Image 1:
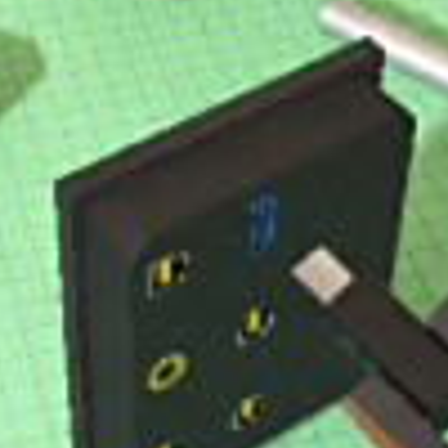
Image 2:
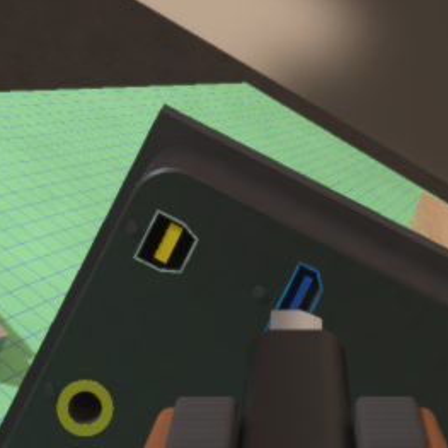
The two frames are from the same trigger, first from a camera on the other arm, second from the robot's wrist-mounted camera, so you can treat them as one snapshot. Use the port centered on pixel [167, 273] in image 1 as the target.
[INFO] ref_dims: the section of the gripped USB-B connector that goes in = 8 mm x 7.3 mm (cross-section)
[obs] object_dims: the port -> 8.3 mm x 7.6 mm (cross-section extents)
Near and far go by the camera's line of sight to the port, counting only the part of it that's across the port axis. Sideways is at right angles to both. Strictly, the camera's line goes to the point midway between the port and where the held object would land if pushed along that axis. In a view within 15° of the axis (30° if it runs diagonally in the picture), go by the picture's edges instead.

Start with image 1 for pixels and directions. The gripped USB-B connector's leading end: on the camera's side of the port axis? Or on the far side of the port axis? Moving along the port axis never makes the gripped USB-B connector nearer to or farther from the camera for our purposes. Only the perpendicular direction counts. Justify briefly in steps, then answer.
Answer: Image 1: leading end at (311, 266), port at (167, 273)
Image 2: leading end at (296, 337), port at (167, 244)
Let g be the gap along the axis, d the offset away from image 1's camera, and s the offset downward in image 1
s ≈ -21.0 mm
In image 1 it looks 18.6 mm out along the axis: 0.83 g + 0.56 d + 0.02 s = 18.6
In image 2 it looks 4.8 mm out along the axis: 0.38 g + 0.83 d + 0.41 s = 4.8
Solving: g = 17.4 mm, d = 8.2 mm
=> far side
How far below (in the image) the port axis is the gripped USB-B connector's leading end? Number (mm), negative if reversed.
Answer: -21.0
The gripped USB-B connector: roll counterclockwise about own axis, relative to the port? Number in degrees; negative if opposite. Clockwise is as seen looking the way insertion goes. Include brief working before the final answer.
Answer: Across its leading end, its midline runs from (298, 278) to (325, 253)
Matched to the port, that would run from (297, 274) to (326, 258)
So it's rolled about 27° counterclockwise
=> 27
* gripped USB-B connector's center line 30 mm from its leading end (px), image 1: (412, 362)
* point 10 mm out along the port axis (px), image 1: (197, 304)
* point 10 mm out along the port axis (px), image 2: (157, 269)
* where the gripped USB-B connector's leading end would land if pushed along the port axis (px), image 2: (296, 286)
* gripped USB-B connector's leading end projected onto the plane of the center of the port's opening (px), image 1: (257, 214)
